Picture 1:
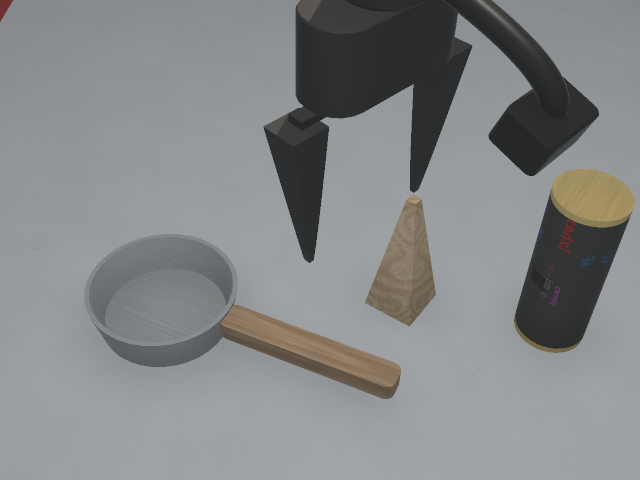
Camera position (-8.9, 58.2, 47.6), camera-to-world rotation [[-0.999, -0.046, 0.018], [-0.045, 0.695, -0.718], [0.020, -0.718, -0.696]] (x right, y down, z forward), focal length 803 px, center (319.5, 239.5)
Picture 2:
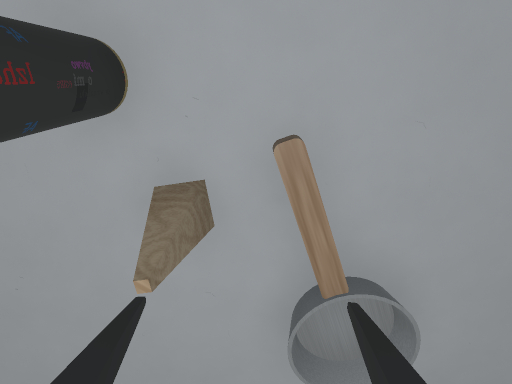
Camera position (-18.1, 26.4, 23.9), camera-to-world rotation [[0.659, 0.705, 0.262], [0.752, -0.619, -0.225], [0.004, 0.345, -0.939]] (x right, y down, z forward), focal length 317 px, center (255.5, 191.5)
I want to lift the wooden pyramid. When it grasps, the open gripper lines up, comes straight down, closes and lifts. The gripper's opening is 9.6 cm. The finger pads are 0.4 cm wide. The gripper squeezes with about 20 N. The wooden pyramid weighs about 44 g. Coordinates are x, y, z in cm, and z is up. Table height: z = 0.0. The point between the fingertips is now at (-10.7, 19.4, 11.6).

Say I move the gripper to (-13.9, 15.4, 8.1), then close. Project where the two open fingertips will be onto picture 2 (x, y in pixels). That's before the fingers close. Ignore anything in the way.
(76, 263) and (242, 268)

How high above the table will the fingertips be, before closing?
8.1 cm

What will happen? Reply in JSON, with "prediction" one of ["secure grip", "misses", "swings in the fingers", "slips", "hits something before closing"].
{"prediction": "secure grip"}

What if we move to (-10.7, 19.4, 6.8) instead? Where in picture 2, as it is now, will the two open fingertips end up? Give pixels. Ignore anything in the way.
(170, 248) and (326, 252)

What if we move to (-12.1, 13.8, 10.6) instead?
(60, 329) and (241, 333)

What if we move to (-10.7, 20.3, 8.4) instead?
(173, 253) and (343, 259)

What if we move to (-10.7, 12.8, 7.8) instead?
(94, 316) and (246, 320)

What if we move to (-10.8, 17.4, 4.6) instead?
(158, 246) and (295, 251)

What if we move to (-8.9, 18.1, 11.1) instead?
(158, 329) and (344, 333)

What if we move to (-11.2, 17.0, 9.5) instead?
(121, 293) and (296, 298)
